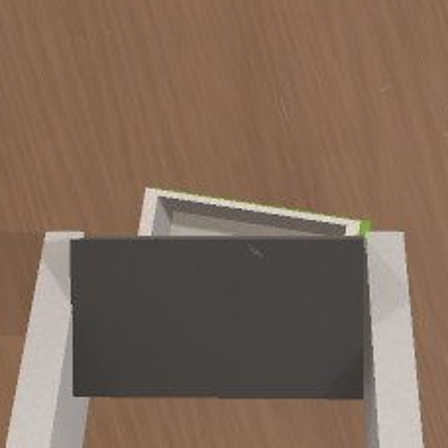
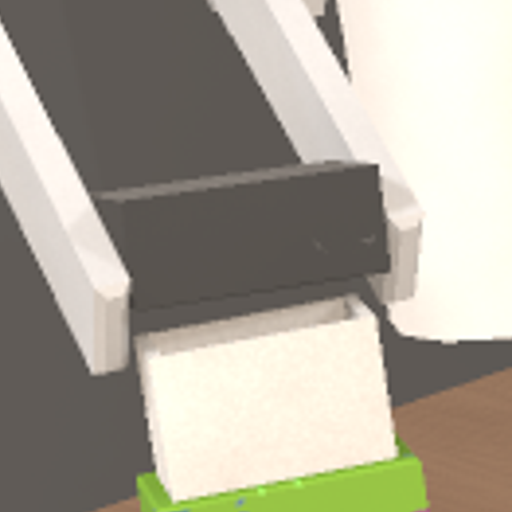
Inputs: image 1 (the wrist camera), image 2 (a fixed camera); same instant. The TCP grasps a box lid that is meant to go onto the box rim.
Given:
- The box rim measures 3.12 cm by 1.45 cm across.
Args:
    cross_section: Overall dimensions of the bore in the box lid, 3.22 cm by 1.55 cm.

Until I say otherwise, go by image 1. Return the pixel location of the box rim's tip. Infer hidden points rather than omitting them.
[244, 254]
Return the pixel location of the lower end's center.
[231, 307]
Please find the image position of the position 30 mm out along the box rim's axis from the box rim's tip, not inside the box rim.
[231, 234]
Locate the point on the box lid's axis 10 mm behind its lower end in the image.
[221, 314]
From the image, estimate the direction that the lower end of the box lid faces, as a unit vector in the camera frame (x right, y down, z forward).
[0.08, -0.06, 1.00]
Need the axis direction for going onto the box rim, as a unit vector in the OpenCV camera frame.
[0.01, 0.06, 1.00]
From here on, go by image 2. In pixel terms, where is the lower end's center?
[243, 287]
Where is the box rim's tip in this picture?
[253, 326]
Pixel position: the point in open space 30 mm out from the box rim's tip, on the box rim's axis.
[219, 111]
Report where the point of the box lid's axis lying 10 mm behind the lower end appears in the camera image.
[233, 215]
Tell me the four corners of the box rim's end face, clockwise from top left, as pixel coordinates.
[133, 336], [355, 294], [375, 316], [148, 359]
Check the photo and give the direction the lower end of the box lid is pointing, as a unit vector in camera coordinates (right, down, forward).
[0.11, 0.98, 0.15]
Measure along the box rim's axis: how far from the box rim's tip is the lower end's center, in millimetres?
3.7 mm
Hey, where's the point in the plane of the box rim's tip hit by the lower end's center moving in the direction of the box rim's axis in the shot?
[247, 313]
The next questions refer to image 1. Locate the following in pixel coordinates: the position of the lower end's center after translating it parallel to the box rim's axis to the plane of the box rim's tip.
[233, 307]
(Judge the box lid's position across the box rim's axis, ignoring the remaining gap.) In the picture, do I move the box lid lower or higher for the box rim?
Move it higher in the picture.
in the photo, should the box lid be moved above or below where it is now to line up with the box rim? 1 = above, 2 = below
1
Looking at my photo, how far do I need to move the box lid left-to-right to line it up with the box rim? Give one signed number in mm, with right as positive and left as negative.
+1.7 mm
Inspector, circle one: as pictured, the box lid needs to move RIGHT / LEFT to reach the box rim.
Right
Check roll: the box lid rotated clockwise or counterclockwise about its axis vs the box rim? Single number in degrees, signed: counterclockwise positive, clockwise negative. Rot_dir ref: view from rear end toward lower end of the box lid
9
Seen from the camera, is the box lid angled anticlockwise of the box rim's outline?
Yes
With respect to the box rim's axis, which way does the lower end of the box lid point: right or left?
right
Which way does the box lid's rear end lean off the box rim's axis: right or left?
left
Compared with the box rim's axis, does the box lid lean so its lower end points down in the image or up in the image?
up
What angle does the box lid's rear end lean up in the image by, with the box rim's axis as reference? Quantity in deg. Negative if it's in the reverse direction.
-7
